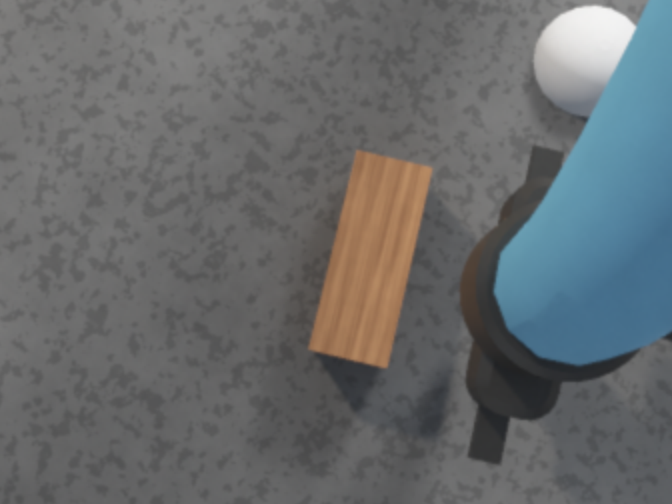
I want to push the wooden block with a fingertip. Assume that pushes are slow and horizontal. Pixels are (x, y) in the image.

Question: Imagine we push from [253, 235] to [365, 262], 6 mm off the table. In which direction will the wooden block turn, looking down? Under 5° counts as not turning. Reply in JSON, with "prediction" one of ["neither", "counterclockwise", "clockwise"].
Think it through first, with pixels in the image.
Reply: In the image, it goes mostly right.
The center of mass is at [370, 261].
The push's line passes through the center of mass.
Pushing right, through the center of mass, slides it with almost no turn.
Answer: {"prediction": "neither"}
